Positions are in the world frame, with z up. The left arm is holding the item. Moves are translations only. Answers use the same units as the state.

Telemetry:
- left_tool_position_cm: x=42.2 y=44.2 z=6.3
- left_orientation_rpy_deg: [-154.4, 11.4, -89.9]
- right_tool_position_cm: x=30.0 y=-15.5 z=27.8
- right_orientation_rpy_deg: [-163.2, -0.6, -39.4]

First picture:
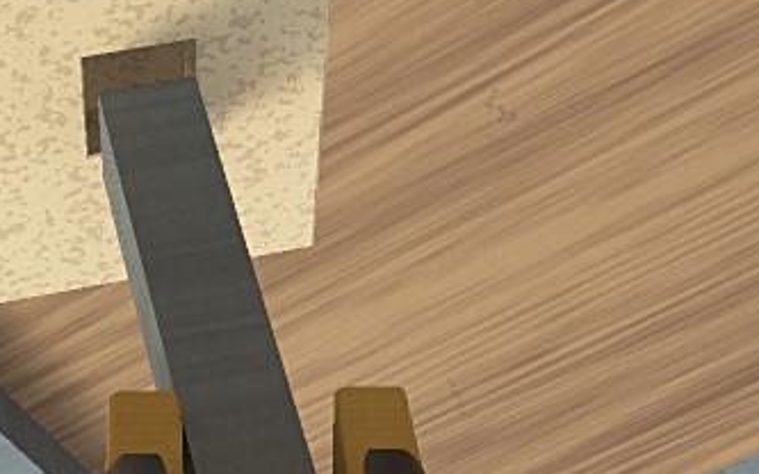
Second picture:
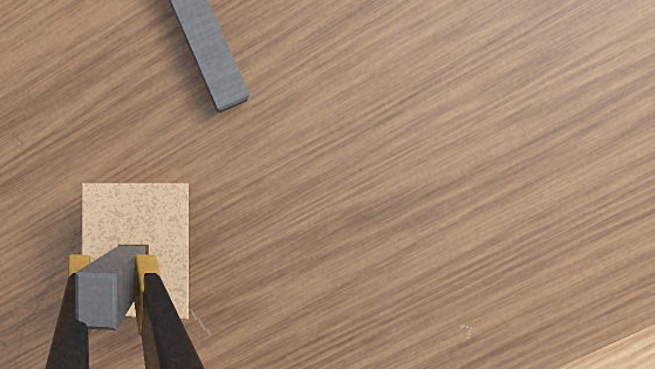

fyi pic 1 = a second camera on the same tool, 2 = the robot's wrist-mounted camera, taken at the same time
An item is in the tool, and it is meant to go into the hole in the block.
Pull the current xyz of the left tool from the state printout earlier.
x=42.2 y=44.2 z=6.3
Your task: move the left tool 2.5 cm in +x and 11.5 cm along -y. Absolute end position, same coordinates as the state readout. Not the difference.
x=44.7 y=32.7 z=6.3
